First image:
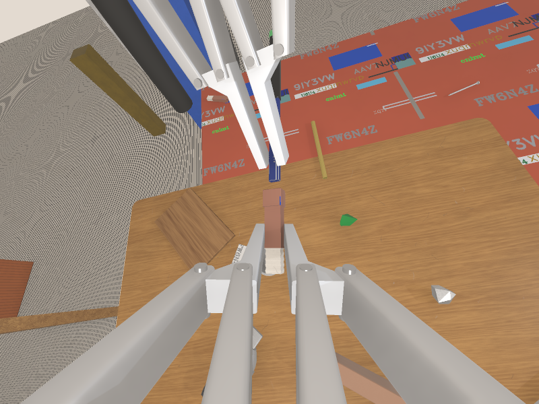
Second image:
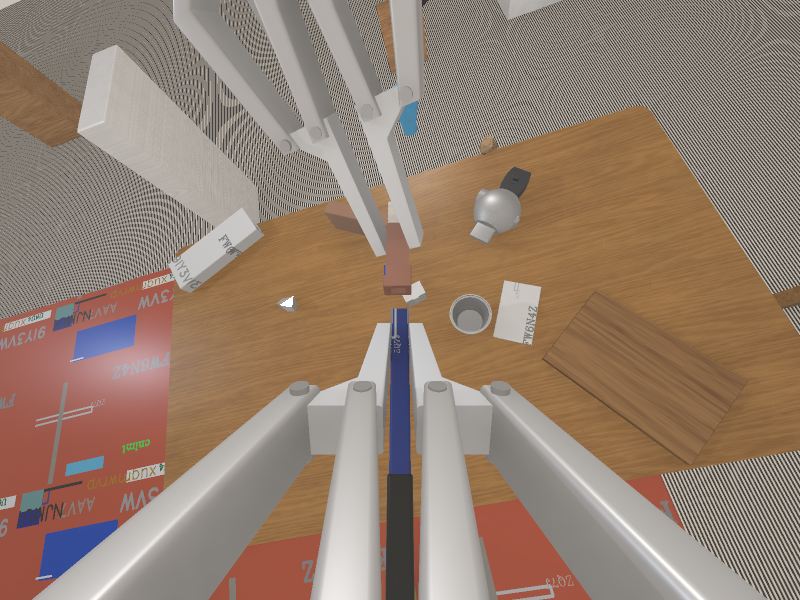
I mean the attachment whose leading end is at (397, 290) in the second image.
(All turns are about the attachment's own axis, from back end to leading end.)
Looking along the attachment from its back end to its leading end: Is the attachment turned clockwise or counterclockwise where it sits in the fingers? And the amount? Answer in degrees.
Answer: Counterclockwise, 21.1°
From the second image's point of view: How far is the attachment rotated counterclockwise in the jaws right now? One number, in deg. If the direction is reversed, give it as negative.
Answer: -21.1
